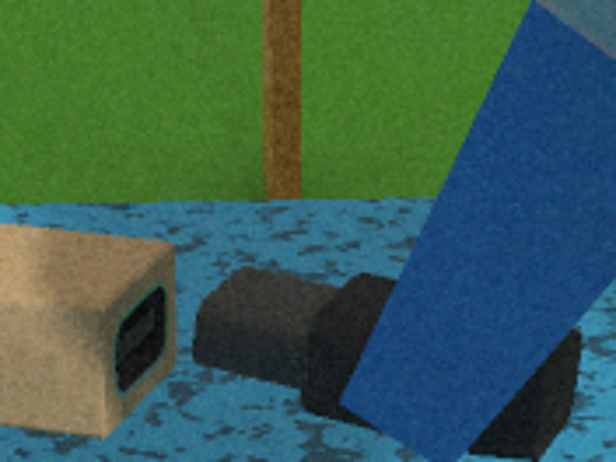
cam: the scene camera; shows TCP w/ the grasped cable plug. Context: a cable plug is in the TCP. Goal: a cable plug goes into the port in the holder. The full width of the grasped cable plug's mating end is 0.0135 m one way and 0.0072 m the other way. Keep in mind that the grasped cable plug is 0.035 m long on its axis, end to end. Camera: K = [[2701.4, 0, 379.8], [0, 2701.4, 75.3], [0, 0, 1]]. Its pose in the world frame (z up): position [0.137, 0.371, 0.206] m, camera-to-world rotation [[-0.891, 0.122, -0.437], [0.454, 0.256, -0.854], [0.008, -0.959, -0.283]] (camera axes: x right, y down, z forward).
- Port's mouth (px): x=141, y=338
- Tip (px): x=219, y=313
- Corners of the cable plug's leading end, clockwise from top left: x=195, y=303, x=248, y=258, x=242, y=323, x=189, y=371
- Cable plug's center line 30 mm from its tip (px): x=505, y=382
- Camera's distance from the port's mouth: 27.2 cm
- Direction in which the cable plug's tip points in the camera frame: [-0.94, -0.20, 0.29]
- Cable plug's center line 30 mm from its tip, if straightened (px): x=512, y=347
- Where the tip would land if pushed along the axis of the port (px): x=148, y=305
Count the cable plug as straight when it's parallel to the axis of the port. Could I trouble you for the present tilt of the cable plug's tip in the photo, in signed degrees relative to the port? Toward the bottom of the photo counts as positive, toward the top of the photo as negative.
-7°
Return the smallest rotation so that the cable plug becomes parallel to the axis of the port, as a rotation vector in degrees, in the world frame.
[4, 4, 3]
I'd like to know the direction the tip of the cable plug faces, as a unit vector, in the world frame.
[0.68, -0.72, 0.10]
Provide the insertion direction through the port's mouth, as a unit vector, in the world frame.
[0.73, -0.69, 0.00]
